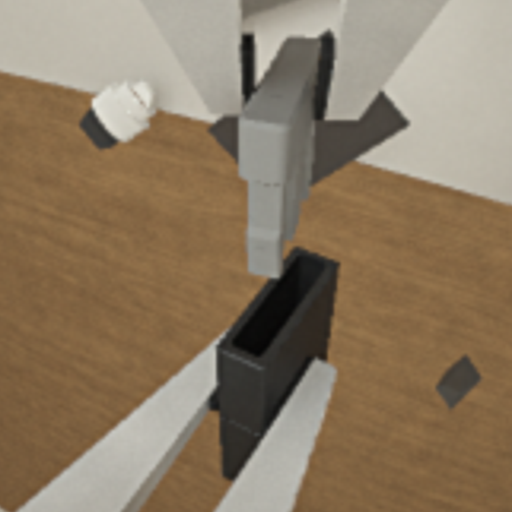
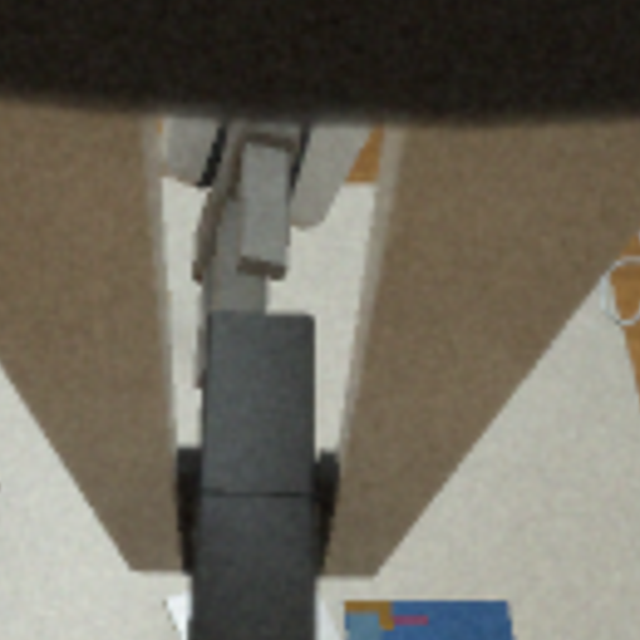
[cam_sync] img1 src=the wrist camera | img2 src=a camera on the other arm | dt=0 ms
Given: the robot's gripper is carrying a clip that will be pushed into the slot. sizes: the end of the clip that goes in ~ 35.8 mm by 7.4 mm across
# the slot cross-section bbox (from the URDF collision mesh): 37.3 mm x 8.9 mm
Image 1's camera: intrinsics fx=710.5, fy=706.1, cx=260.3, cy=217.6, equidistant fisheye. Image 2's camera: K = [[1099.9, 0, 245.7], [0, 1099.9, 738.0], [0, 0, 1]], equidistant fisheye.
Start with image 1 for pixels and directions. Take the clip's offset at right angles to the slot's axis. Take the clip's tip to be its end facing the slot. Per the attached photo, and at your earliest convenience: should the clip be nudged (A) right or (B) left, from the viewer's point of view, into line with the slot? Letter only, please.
A
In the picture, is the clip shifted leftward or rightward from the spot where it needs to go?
It's shifted leftward.
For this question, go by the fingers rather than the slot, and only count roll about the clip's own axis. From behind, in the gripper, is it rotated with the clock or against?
with
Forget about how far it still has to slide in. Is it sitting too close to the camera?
No
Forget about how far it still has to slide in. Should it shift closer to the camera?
Yes
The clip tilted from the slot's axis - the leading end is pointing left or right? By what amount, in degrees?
0°
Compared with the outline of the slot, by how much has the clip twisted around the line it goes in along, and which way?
Anticlockwise, 14°.
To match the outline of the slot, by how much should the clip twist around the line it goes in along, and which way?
Clockwise, 14°.
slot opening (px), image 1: (281, 302)
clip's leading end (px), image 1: (280, 230)
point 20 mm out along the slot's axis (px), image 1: (284, 243)
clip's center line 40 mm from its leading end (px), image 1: (287, 83)
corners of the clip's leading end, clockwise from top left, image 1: (282, 188), (310, 193), (279, 279), (247, 272)
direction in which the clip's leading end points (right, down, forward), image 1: [-0.02, 0.76, 0.64]
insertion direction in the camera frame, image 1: [-0.02, 0.76, 0.64]
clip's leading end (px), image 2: (238, 330)
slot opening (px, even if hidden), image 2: (257, 410)
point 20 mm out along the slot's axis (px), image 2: (259, 311)
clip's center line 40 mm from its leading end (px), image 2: (244, 173)
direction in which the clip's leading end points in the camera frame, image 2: [-0.03, 0.93, -0.37]
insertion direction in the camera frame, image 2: [-0.03, 0.93, -0.37]
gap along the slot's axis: 0.020 m
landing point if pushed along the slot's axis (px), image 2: (234, 427)
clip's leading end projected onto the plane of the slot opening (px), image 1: (277, 287)
